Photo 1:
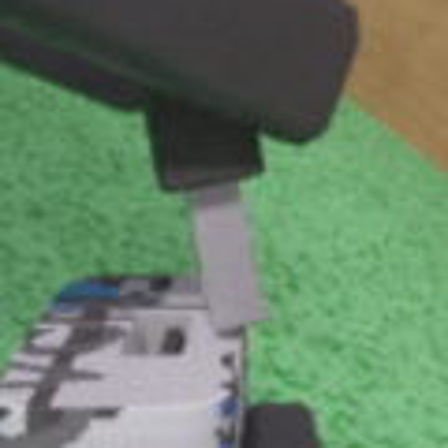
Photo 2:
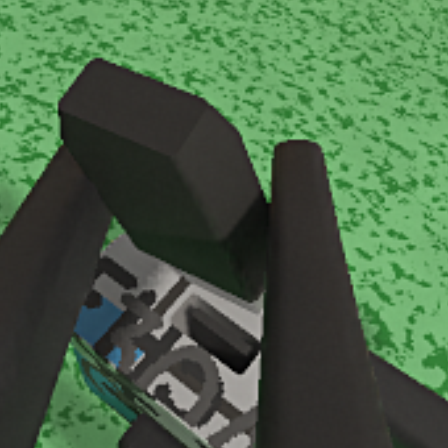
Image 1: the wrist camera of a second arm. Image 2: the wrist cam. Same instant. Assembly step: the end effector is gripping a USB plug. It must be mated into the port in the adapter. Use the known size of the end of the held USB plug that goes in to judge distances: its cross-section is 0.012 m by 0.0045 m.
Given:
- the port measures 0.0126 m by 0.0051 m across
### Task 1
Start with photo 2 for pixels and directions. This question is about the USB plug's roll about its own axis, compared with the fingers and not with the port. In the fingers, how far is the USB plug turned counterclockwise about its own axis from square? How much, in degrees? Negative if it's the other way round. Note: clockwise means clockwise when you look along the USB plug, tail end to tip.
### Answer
-28.0
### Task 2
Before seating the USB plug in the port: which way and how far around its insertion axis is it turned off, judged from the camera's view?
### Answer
counterclockwise 8.0°
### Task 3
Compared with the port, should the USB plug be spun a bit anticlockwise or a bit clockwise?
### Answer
clockwise
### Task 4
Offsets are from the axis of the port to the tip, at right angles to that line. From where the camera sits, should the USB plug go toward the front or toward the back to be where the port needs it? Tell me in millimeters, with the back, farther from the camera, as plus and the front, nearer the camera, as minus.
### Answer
-6 mm
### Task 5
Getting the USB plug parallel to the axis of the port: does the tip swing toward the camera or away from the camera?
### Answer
Toward
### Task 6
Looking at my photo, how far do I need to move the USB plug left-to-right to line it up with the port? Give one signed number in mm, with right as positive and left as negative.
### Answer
-3 mm
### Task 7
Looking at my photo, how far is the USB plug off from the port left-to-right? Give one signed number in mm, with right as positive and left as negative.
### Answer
+3 mm
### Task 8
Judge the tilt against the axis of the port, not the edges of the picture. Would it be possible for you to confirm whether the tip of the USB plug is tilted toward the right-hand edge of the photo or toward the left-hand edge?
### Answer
It is tilted toward the right-hand edge.
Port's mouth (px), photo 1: [159, 333]
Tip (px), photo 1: [234, 313]
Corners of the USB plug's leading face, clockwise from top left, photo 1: [203, 306], [252, 295], [267, 321], [213, 333]
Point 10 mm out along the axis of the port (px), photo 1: [157, 215]
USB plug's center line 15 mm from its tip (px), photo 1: [200, 141]
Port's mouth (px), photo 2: [216, 332]
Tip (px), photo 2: [229, 283]
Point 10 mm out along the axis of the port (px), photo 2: [210, 294]
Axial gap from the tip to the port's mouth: 1 mm
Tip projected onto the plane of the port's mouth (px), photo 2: [230, 286]
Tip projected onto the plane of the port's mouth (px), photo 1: [234, 324]
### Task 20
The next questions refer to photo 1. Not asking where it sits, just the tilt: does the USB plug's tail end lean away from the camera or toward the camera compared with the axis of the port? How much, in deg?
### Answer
Away, 4.0°
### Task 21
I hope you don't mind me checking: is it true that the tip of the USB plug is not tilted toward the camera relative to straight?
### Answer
No
